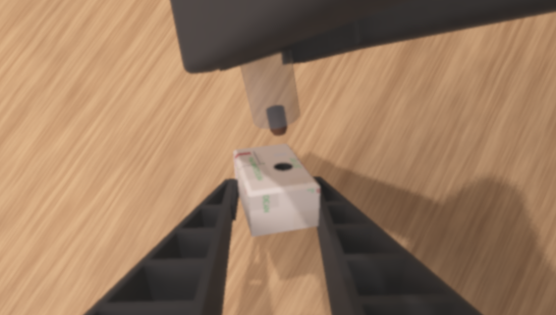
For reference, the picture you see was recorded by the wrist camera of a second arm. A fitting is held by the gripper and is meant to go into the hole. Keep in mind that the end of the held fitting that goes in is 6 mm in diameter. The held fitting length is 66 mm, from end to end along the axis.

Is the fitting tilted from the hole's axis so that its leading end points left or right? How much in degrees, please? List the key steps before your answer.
Leading end at (279, 132)
20 mm back along its center line: (268, 73)
If it were straight, that would be at (278, 69)
The difference has a component of 10.1 px left
At about 3.34 px/mm, that's 10.1 / 3.34 = 3.0 mm
Its rear end leans asin(3.0 / 20) = 9° that way, so its leading end points right
Answer: 9 degrees right
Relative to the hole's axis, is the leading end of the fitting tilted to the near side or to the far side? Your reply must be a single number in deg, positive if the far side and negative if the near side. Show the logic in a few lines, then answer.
Leading end at (279, 132)
20 mm back along its center line: (268, 73)
If it were straight, that would be at (278, 69)
The difference has a component of 1.6 px to the near side
At about 0.62 px/mm, that's 1.6 / 0.62 = 2.6 mm
Its rear end leans asin(2.6 / 20) = 7° that way, so its leading end points to the far side
Answer: 7
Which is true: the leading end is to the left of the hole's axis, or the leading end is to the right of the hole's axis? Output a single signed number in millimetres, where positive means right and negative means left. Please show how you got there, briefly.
Leading end at (279, 132), hole at (283, 166)
Gap along the axis ≈ 11.8 mm
Pushed straight in, it lands at (280, 165)
Its miss has a component of 2.8 px left
Scale that way ≈ 2.9 px/mm
Offset = 2.8 / 2.9 = 1.0 mm
Answer: -1.0
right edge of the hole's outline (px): (293, 166)
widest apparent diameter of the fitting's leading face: 13 px
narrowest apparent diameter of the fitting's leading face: 6 px
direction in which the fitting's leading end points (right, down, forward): [0.19, 0.80, 0.58]
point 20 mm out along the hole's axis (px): (282, 109)
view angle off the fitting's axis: 63 degrees
